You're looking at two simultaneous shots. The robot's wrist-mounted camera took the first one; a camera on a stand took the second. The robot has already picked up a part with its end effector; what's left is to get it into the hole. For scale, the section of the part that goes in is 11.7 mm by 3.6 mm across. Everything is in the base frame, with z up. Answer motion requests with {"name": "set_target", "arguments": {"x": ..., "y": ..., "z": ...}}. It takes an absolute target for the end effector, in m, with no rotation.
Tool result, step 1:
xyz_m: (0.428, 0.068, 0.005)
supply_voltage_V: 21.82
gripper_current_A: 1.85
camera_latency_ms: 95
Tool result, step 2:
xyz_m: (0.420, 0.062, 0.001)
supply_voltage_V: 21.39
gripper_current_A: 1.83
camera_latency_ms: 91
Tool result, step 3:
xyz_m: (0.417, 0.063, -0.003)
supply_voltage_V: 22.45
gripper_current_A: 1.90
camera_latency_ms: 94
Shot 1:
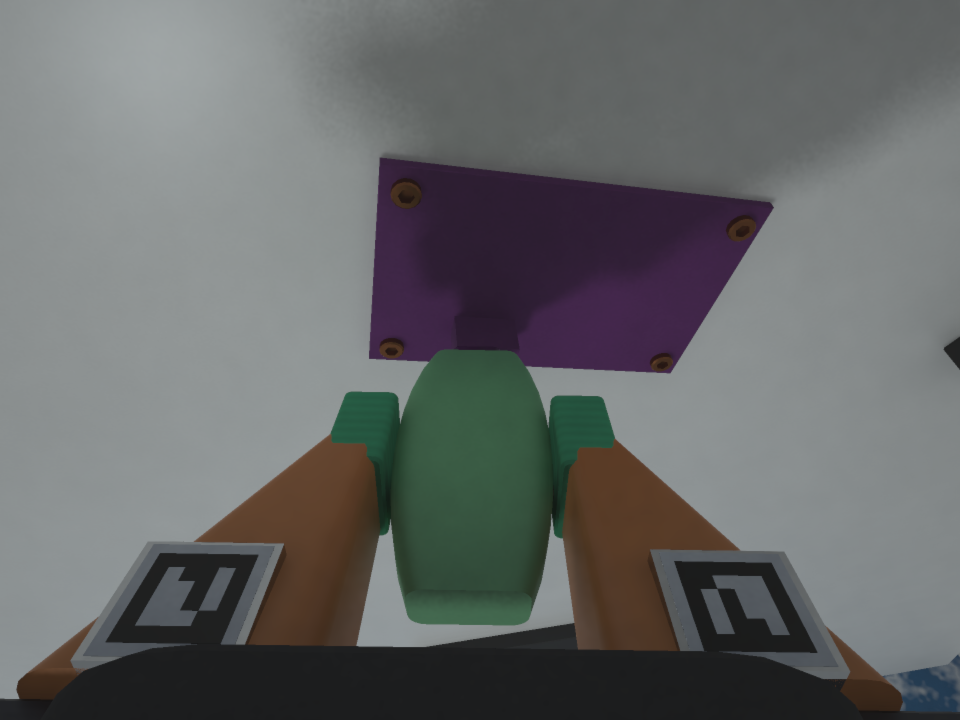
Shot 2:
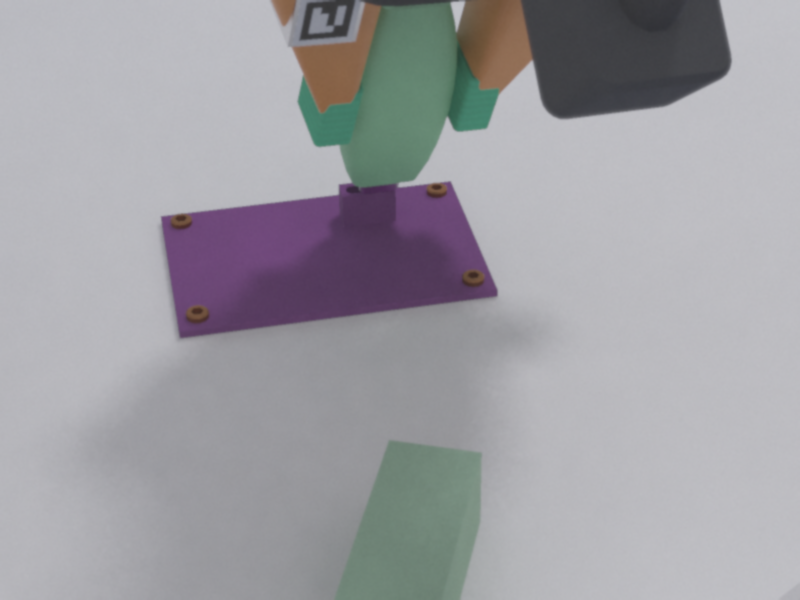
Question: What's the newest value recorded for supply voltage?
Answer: 22.45 V
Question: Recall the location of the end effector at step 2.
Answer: (0.420, 0.062, 0.001)
